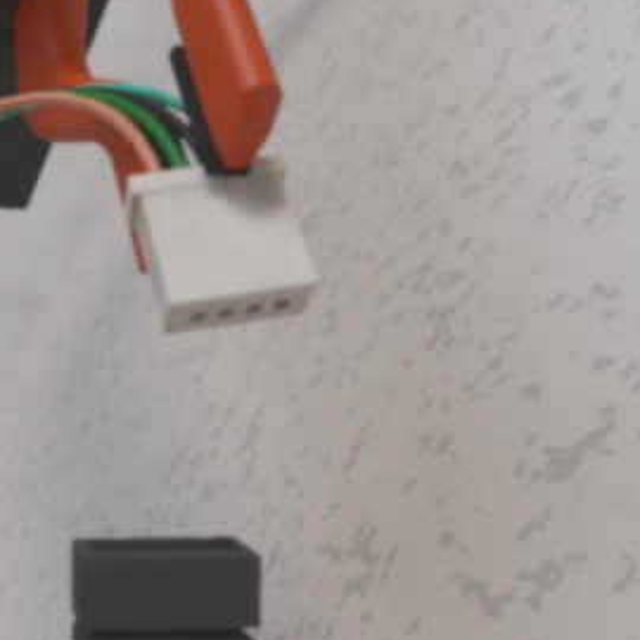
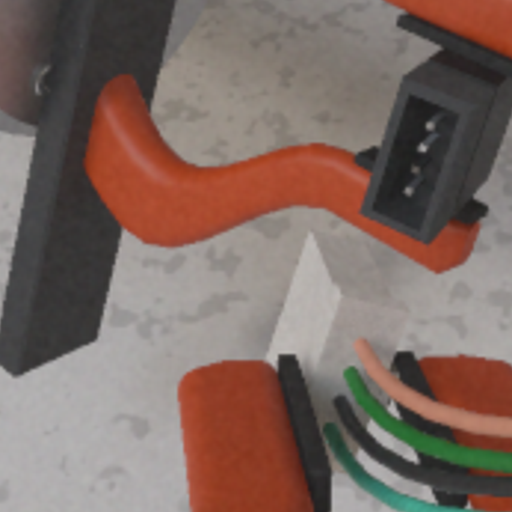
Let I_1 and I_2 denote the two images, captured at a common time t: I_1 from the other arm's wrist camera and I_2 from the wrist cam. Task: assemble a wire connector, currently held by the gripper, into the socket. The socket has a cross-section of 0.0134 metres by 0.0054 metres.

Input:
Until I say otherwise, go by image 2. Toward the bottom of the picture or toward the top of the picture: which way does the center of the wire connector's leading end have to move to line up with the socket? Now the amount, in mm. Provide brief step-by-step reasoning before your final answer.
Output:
Leading end at (313, 300), socket at (414, 163)
Gap along the axis ≈ 21.0 mm
Pushed straight in, it lands at (394, 220)
Its miss has a component of 60.6 px toward the bottom of the picture
Scale that way ≈ 9.29 px/mm
Offset = 60.6 / 9.29 = 6.5 mm
Final answer: up, 6.5 mm
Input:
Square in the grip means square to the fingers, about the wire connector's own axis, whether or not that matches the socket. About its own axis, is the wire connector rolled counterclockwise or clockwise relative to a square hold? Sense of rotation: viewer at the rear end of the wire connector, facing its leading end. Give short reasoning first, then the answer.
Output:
Across its leading end, its midline runs from (286, 294) to (340, 307)
Square in the fingers, that would run from (285, 301) to (342, 300)
So it's rolled about 16° clockwise
Final answer: clockwise
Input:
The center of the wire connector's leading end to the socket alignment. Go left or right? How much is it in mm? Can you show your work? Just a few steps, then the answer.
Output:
Leading end at (313, 300), socket at (414, 163)
Gap along the axis ≈ 21.0 mm
Pushed straight in, it lands at (394, 220)
Its miss has a component of 16.7 px left
Scale that way ≈ 9.72 px/mm
Offset = 16.7 / 9.72 = 1.7 mm
Final answer: right, 1.7 mm
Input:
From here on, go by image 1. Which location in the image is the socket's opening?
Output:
(162, 544)
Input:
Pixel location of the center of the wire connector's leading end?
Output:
(239, 311)
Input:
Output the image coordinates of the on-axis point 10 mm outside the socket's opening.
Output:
(163, 435)
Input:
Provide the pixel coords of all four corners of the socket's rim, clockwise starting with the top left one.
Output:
(85, 539), (227, 537), (243, 549), (92, 551)
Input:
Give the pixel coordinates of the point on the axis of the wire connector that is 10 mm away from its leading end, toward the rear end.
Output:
(212, 222)
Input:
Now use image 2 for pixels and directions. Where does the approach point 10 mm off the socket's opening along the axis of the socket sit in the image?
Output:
(379, 195)
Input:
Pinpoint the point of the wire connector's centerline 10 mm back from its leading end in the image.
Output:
(334, 357)
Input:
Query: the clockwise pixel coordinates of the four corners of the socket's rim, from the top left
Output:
(409, 93), (460, 114), (419, 231), (371, 210)
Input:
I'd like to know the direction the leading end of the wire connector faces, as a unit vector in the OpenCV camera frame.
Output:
[-0.03, -0.29, 0.96]
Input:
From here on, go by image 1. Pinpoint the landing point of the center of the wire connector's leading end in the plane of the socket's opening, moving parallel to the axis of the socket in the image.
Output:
(236, 543)
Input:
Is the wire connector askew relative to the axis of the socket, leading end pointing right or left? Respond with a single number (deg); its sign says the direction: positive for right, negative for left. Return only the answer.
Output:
14
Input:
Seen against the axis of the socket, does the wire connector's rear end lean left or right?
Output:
left
